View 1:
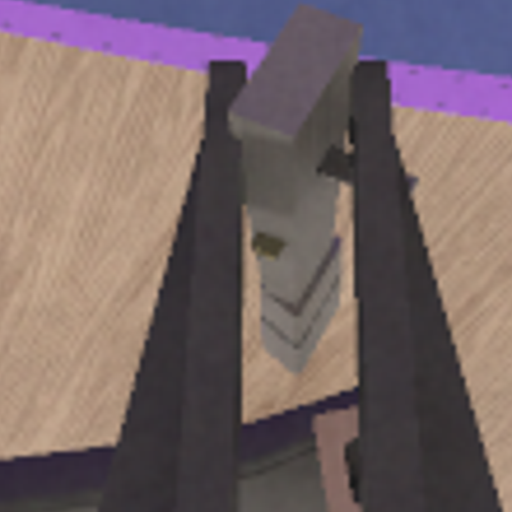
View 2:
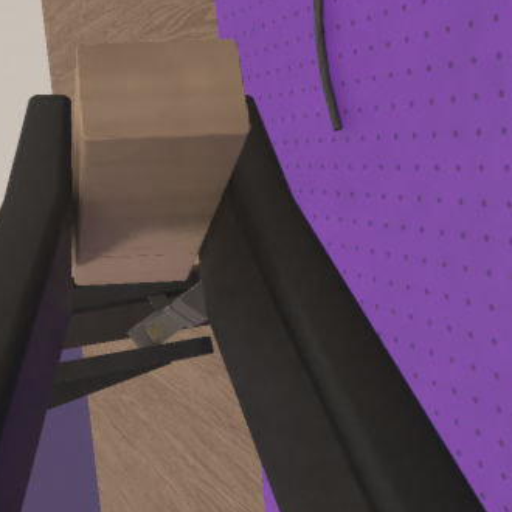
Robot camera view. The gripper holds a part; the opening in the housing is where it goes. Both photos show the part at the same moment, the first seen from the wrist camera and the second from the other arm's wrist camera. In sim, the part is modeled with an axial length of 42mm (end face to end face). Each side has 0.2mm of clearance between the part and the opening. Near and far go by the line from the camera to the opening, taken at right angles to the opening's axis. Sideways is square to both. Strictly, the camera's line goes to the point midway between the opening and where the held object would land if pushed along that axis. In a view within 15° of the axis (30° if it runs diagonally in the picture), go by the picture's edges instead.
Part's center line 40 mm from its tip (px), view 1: [297, 83]
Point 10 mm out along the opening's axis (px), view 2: [123, 271]
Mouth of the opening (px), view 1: [374, 469]
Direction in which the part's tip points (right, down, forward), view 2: [0.09, -0.23, -0.97]
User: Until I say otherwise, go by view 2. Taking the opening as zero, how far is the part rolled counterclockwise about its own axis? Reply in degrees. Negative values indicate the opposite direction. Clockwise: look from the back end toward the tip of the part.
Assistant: -33.8
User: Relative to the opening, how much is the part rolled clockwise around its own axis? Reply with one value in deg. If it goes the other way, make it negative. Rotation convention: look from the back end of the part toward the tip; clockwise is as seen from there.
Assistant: 33.8
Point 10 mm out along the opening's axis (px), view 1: [359, 424]
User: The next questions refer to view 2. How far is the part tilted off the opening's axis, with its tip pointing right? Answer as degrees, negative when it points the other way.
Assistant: 7.2
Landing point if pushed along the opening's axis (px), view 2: [226, 272]
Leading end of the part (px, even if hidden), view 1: [298, 330]
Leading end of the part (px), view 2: [215, 292]
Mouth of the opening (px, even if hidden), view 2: [128, 247]
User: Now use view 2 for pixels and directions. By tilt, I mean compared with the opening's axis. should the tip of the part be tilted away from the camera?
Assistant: yes
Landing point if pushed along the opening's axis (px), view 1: [313, 372]
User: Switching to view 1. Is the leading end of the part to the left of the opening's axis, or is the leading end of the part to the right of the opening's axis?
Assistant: Left
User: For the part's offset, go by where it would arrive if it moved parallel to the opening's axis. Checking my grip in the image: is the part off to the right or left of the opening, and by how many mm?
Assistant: Left, 2 mm
